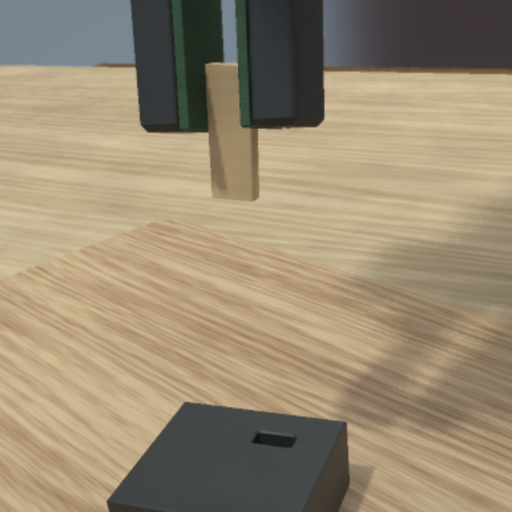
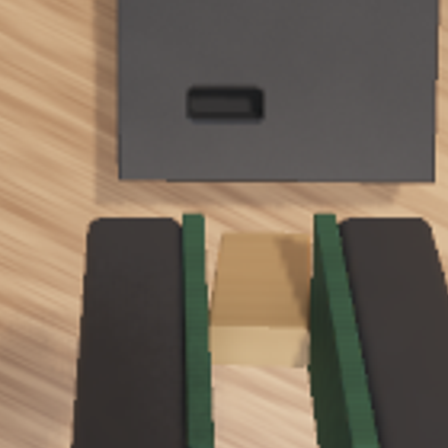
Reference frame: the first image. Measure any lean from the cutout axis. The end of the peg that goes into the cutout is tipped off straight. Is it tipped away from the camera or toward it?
toward
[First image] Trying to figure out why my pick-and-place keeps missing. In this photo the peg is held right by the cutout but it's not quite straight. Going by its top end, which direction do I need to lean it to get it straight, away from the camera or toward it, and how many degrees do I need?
Toward the camera, 3°
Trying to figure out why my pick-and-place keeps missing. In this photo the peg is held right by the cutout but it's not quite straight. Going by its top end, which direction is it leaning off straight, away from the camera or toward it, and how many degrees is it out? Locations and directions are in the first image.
Away from the camera, 3°
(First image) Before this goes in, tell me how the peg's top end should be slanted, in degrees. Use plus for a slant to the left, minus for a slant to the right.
+4°
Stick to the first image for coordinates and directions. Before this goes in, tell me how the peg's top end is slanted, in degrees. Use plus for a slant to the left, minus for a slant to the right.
-4°
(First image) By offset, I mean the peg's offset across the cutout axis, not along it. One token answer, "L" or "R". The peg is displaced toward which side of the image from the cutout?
L
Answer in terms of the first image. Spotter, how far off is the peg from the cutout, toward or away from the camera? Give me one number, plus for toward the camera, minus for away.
-5.9 mm
